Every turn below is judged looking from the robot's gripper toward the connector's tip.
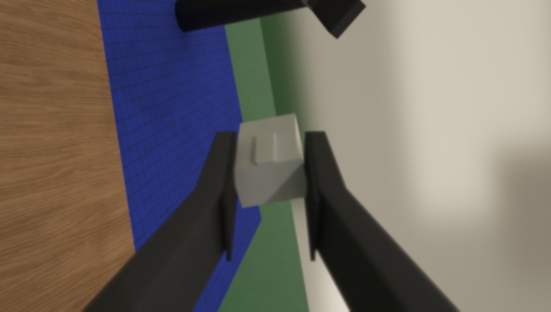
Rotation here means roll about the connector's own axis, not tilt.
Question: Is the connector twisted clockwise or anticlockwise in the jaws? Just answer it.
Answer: Anticlockwise
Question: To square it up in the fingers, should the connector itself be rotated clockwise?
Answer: Yes
